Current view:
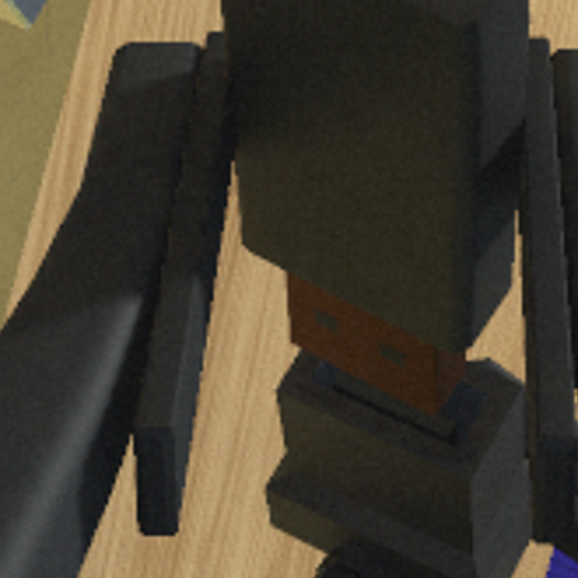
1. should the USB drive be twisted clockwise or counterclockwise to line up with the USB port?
counterclockwise
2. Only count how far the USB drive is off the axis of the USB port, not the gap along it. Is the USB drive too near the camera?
Yes
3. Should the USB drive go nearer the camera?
No
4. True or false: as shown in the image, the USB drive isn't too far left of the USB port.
False
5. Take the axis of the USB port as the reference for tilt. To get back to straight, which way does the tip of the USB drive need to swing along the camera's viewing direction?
Away from the camera
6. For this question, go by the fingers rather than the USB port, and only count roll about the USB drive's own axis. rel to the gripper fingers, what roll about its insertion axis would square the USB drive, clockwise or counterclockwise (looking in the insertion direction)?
counterclockwise
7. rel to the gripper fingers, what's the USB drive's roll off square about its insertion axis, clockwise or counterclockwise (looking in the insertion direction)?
clockwise
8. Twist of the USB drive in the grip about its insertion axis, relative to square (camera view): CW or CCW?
CW
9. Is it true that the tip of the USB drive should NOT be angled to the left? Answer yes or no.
yes
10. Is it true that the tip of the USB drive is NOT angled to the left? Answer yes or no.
no
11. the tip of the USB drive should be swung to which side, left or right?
right
